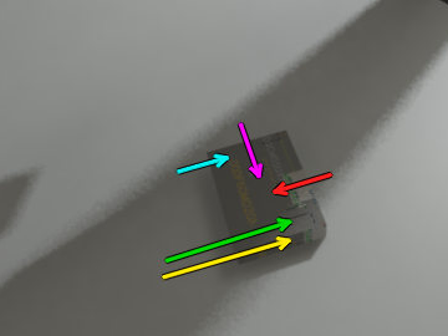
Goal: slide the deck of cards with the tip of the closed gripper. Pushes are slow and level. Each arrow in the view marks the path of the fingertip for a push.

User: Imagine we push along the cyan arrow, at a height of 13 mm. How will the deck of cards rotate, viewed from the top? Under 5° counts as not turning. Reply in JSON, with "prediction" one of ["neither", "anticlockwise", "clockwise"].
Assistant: {"prediction": "clockwise"}
